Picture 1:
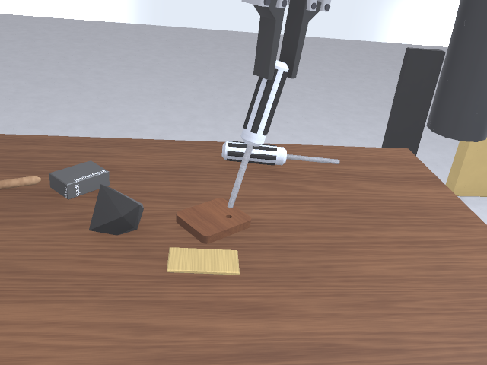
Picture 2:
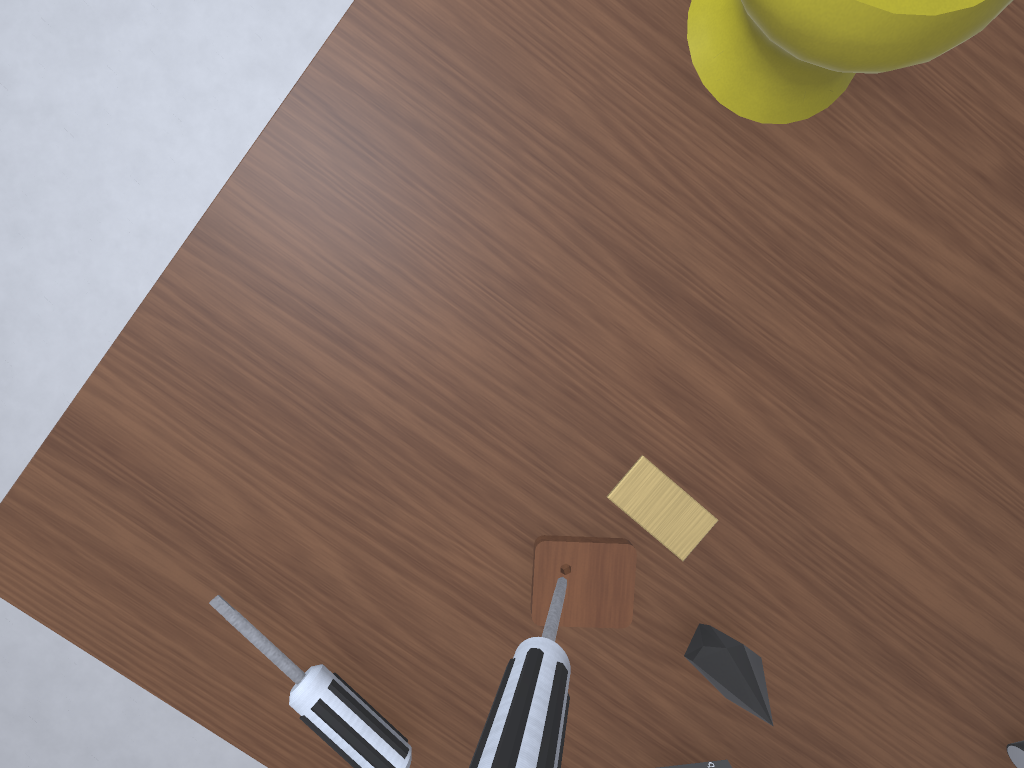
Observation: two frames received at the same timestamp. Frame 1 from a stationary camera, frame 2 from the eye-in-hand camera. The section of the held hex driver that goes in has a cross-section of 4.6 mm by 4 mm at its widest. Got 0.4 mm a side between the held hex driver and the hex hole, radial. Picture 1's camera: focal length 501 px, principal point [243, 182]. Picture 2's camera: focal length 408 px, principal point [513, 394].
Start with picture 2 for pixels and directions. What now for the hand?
Tilt the held hex driver's back end 14.2 deg to the right and 6.2 deg away from the viewer, pivoting on its tip. Move the held hex driver 3 mm to the right and 1 mm toward the viewer. Then guide it straight in.
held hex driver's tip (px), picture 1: [230, 207]
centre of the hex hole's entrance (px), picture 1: [228, 216]
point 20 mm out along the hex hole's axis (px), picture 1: [231, 193]
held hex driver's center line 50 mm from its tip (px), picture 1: [250, 146]
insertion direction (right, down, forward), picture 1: [-0.10, 0.88, 0.46]
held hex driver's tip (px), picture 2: [562, 581]
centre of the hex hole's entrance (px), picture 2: [565, 569]
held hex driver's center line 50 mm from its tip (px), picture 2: [544, 654]
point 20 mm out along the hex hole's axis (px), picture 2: [573, 592]
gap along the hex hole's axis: 7 mm
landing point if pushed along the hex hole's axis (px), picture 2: [560, 574]
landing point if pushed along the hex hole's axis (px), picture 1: [229, 214]
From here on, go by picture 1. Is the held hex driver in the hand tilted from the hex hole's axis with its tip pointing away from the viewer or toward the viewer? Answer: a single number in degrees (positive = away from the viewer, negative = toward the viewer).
-10.2
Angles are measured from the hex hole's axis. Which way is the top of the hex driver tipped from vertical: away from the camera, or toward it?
away
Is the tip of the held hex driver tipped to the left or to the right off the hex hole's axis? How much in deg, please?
left, 11.7 deg
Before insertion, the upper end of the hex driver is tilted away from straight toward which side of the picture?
Right
